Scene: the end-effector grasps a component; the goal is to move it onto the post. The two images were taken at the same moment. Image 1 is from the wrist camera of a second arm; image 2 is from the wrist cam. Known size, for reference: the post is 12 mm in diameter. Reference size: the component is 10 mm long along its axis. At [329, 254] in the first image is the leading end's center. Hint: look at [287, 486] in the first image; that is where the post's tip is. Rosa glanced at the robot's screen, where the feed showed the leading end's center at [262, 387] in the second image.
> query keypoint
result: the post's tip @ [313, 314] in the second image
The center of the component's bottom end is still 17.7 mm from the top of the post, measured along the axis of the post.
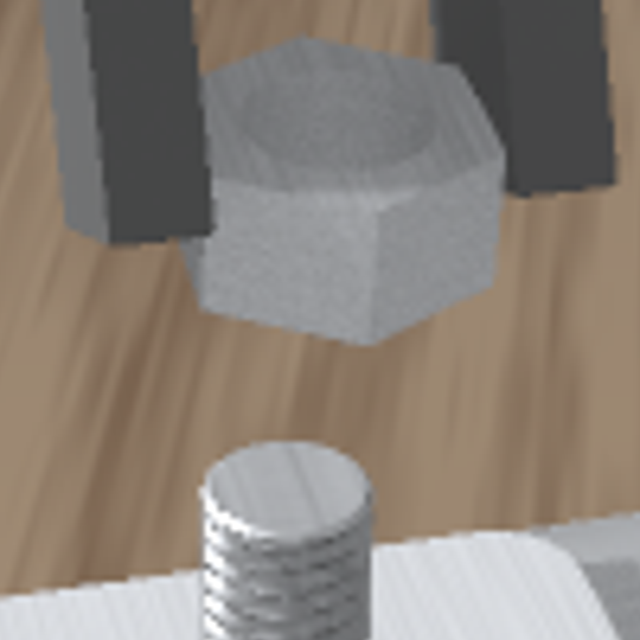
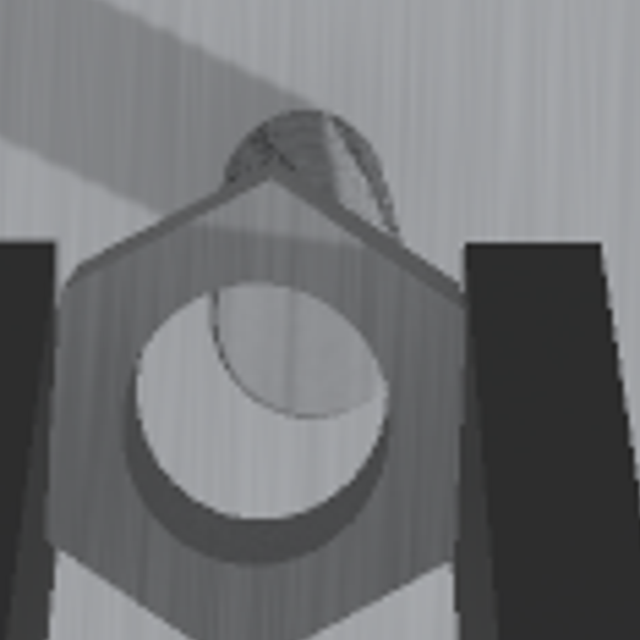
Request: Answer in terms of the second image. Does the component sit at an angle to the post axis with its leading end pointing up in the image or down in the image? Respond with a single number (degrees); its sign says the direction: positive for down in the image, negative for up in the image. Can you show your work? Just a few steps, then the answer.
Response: Leading end at [262, 387]
10 mm back along its center line: [256, 423]
If it were straight, that would be at [261, 433]
The difference has a component of 10.2 px up in the image
At about 22.12 px/mm, that's 10.2 / 22.12 = 0.5 mm
Its rear end leans asin(0.5 / 10) = 3° that way, so its leading end points down in the image
=> 3
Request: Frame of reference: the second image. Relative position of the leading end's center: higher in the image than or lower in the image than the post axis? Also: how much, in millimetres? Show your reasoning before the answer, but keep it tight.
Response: Leading end at [262, 387], post at [313, 314]
Gap along the axis ≈ 17.7 mm
Pushed straight on, it lands at [263, 318]
Its miss has a component of 3.6 px down in the image
Scale that way ≈ 18.39 px/mm
Offset = 3.6 / 18.39 = 0.2 mm
=> lower, 0.2 mm
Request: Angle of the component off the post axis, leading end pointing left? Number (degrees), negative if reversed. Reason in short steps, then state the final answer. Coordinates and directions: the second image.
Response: Leading end at [262, 387]
10 mm back along its center line: [256, 423]
If it were straight, that would be at [261, 433]
The difference has a component of 5.6 px left
At about 21.29 px/mm, that's 5.6 / 21.29 = 0.3 mm
Its rear end leans asin(0.3 / 10) = 2° that way, so its leading end points right
=> -2
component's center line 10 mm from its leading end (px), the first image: [337, 122]
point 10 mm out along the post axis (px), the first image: [288, 361]
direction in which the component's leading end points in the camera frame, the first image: [-0.06, 0.84, 0.54]
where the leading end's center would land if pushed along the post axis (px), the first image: [326, 478]
